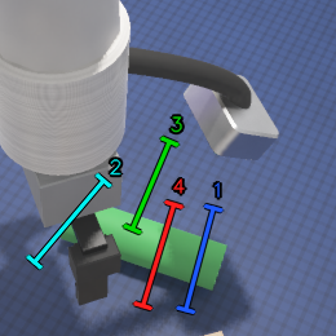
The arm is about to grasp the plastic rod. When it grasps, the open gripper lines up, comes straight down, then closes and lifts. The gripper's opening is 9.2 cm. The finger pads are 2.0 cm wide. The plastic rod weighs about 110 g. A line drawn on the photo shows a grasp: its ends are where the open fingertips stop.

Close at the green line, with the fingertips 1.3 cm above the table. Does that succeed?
No
